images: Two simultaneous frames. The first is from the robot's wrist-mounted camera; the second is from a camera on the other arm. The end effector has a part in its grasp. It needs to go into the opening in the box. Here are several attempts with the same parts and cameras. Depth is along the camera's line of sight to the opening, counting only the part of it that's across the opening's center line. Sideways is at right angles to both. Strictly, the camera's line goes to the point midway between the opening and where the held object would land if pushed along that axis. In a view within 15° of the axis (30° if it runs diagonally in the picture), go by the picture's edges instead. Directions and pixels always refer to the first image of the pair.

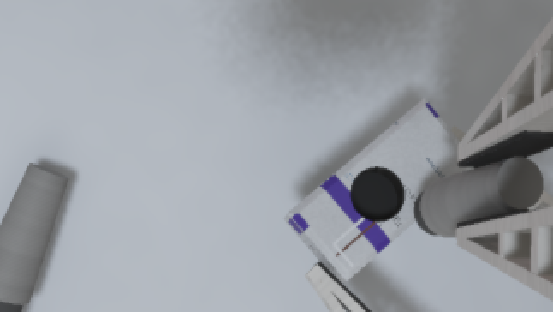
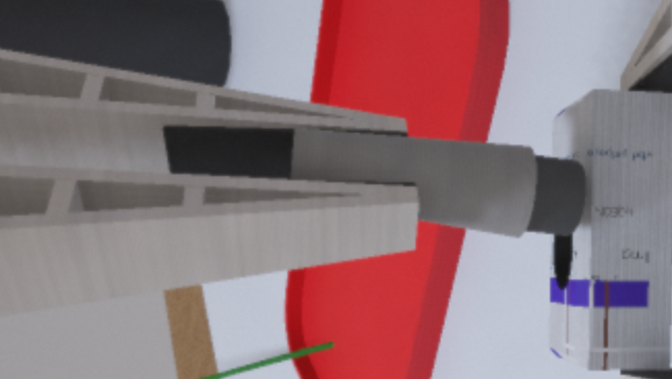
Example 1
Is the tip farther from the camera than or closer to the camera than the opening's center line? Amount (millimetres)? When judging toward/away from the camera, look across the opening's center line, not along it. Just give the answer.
farther, 10 mm
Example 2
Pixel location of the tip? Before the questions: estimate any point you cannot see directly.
(435, 211)
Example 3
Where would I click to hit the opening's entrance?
(377, 194)
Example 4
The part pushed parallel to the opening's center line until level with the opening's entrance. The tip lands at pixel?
(434, 212)
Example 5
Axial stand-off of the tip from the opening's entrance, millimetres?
2 mm

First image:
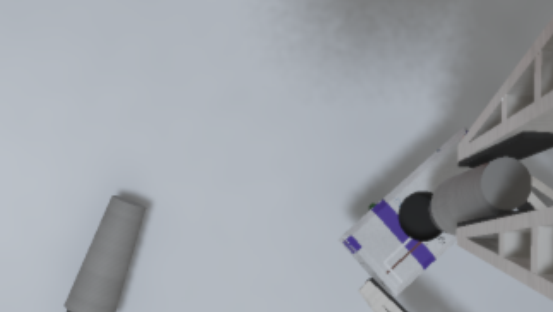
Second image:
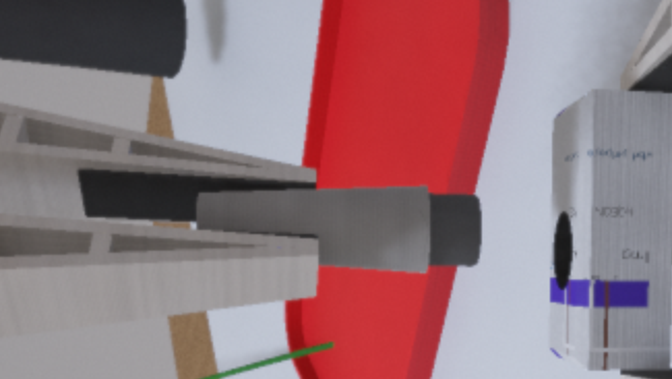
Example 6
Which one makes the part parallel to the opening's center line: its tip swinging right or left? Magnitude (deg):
0°
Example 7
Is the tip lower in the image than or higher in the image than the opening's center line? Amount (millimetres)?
0 mm
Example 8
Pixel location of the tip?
(452, 210)
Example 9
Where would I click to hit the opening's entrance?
(423, 216)
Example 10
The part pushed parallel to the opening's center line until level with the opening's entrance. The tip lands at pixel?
(438, 217)
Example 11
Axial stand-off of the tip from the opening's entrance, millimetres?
16 mm

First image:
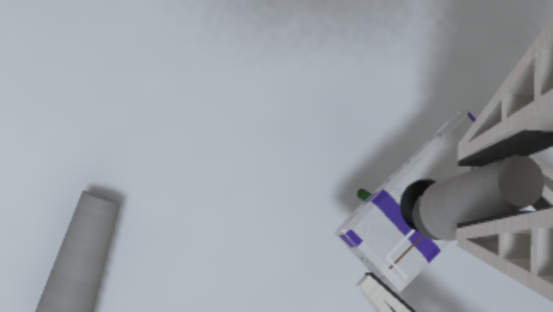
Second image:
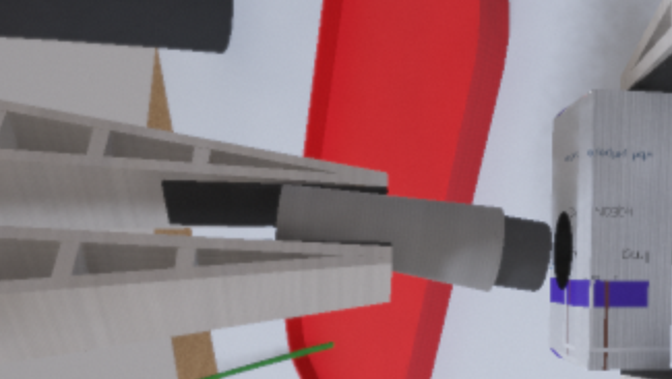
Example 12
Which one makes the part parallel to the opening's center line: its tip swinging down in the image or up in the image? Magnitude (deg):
up, 3°
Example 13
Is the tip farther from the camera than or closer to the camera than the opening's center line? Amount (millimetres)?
0 mm
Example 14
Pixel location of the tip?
(434, 216)
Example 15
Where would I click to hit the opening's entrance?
(426, 206)
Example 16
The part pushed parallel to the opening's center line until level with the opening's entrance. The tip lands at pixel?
(430, 217)
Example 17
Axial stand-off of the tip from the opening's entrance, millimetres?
4 mm

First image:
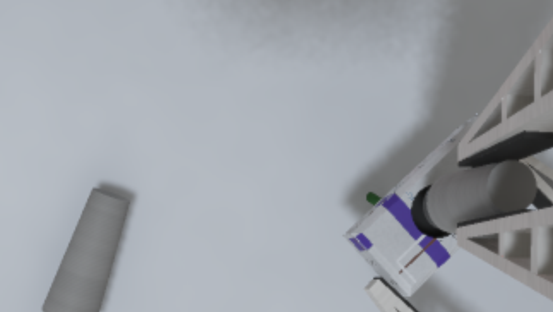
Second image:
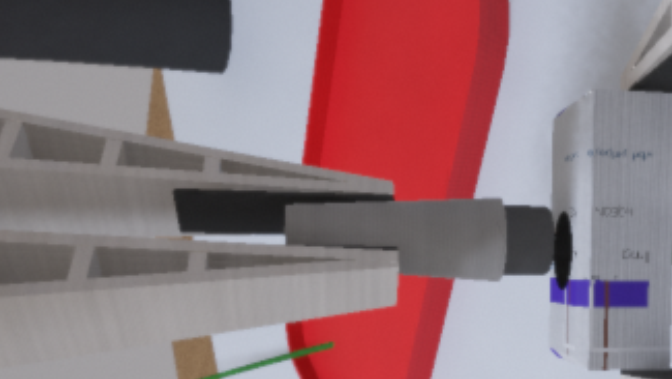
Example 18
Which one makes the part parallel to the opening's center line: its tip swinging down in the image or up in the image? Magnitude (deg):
0°
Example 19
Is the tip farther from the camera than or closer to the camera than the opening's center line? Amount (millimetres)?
farther, 2 mm
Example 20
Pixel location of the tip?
(445, 206)
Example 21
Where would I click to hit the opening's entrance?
(437, 211)
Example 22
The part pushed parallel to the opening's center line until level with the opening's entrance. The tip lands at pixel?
(442, 207)
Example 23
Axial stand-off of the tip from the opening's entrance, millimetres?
3 mm
